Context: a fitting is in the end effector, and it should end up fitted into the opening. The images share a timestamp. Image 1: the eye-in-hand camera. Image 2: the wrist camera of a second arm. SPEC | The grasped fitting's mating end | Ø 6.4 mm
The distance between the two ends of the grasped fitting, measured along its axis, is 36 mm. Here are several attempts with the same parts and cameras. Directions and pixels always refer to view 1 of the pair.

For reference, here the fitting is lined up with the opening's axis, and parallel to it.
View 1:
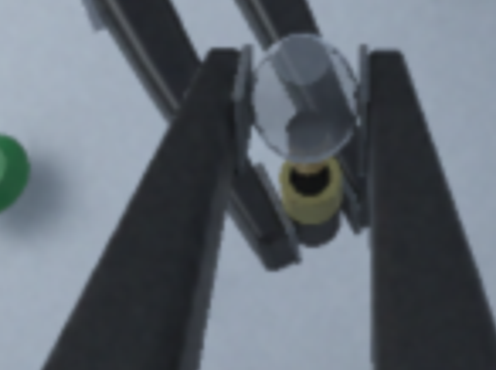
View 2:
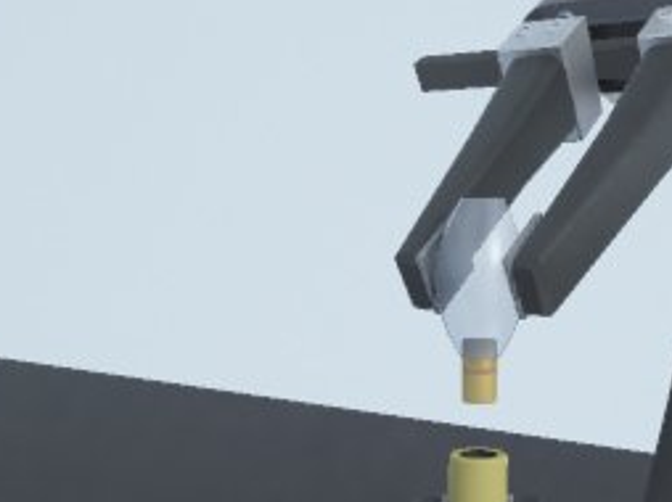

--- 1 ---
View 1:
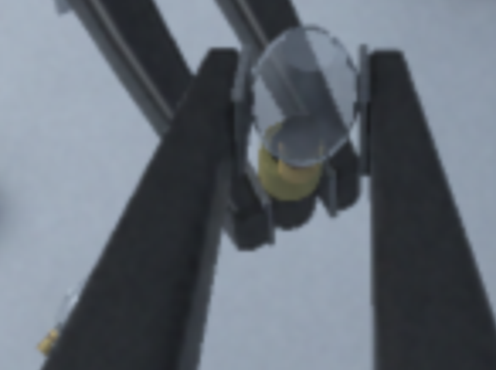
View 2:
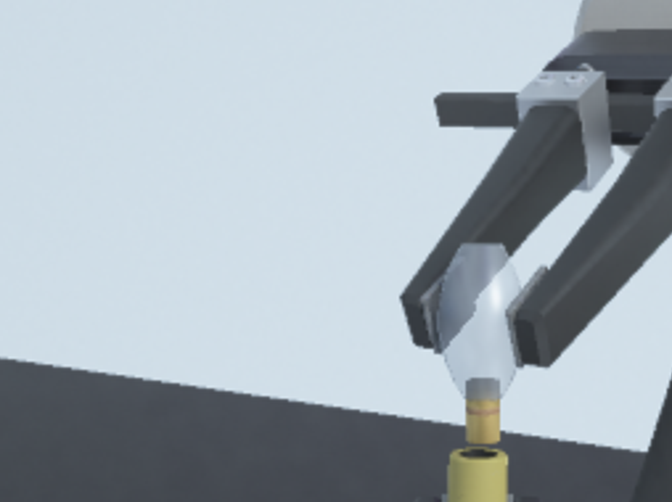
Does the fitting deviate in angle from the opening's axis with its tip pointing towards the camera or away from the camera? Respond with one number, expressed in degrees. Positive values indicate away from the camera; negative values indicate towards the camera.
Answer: -3
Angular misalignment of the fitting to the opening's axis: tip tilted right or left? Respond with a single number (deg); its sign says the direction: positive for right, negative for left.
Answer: 0
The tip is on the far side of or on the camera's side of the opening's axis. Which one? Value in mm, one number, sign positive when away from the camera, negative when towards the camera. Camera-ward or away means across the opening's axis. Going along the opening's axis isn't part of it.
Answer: -3.9
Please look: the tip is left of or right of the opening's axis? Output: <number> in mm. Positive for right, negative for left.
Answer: +1.3
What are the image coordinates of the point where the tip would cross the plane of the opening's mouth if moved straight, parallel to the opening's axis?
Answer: (297, 170)
